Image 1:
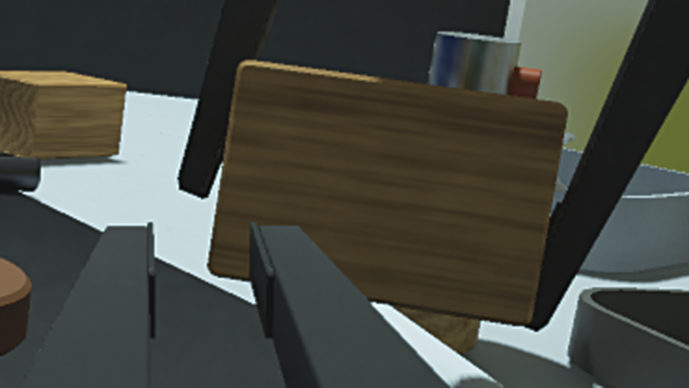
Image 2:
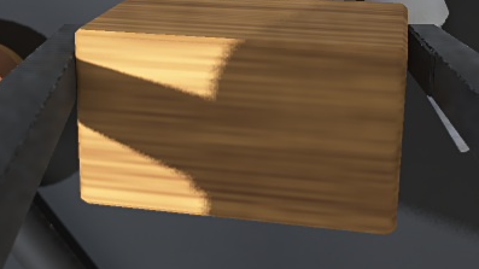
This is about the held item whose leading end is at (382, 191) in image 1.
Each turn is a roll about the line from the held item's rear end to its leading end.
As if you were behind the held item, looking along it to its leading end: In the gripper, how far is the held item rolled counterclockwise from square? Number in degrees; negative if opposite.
-12.8
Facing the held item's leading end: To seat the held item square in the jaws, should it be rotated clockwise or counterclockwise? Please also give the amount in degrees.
clockwise, 12.8°
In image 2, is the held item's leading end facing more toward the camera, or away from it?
away
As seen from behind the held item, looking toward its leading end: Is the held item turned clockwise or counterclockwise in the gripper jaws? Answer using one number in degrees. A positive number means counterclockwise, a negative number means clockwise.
-12.8
